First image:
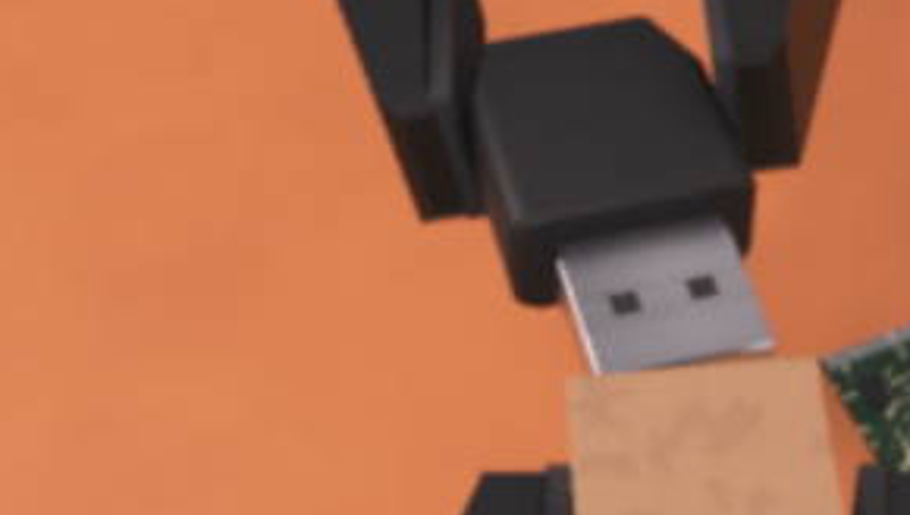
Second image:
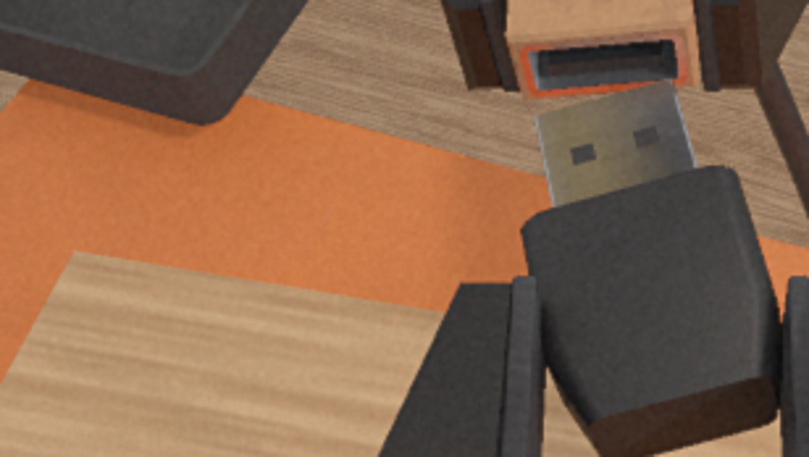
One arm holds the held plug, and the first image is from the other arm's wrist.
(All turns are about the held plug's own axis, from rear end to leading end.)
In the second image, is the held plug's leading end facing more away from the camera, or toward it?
Away

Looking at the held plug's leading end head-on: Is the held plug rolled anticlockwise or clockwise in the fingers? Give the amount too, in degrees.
10° clockwise
